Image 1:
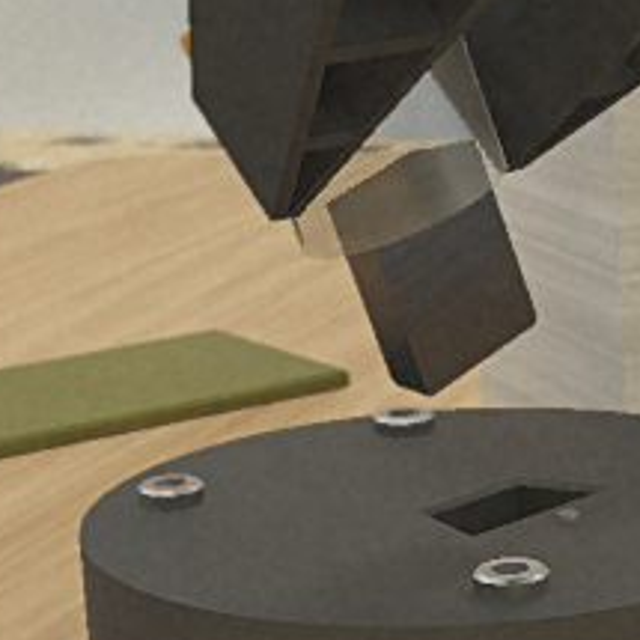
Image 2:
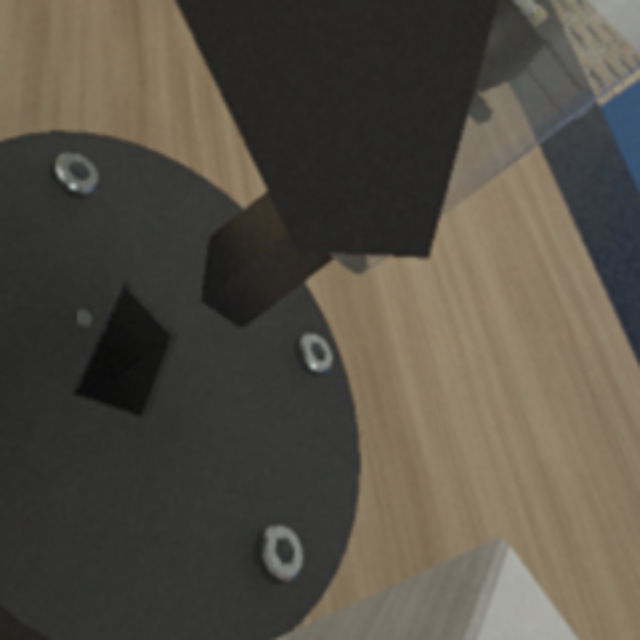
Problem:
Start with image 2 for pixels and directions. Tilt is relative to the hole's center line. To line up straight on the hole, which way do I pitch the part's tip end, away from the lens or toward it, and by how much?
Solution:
Away from the lens, 17°
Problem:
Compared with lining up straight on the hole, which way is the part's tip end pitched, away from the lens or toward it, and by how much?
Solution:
Toward the lens, 17°
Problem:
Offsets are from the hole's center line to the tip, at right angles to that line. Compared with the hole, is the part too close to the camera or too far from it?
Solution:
Too far
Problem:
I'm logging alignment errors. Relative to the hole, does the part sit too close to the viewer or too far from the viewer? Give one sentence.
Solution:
It sits too far from the viewer.
